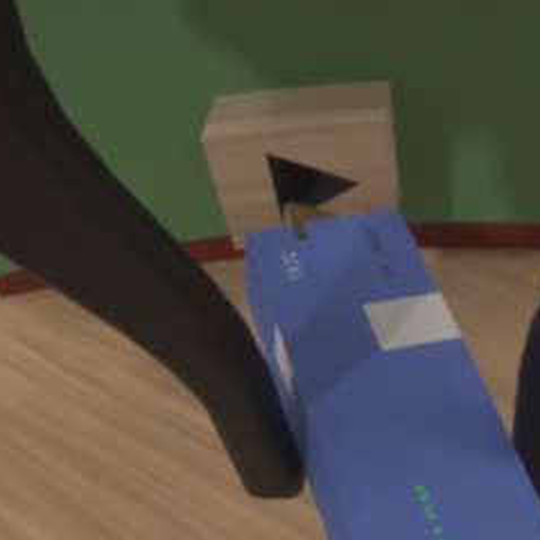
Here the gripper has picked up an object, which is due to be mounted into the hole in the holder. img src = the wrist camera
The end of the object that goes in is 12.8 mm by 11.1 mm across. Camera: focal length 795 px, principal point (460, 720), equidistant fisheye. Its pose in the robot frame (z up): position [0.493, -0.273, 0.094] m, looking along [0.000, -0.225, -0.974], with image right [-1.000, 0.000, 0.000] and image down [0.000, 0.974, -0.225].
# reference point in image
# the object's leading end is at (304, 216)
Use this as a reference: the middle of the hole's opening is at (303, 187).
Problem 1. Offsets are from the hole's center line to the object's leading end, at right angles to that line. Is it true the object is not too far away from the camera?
Yes

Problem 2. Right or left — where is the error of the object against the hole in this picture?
Right

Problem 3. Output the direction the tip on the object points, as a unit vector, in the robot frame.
[0.35, -0.93, 0.06]

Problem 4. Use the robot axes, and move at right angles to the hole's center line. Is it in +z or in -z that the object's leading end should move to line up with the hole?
-z

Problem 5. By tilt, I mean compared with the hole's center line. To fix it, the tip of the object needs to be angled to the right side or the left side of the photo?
It needs to be angled to the right side.

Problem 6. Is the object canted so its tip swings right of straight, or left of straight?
Left

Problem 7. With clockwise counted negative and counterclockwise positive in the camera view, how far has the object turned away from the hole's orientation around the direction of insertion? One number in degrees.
-11°

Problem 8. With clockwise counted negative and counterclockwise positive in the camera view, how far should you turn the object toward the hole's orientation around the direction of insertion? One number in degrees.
+11°

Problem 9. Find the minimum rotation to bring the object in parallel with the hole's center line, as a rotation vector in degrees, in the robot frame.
[4, 0, -21]
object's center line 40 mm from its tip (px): (409, 471)
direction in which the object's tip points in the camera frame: [-0.35, -0.92, 0.15]
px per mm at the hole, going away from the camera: 5.5
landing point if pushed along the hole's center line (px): (312, 173)
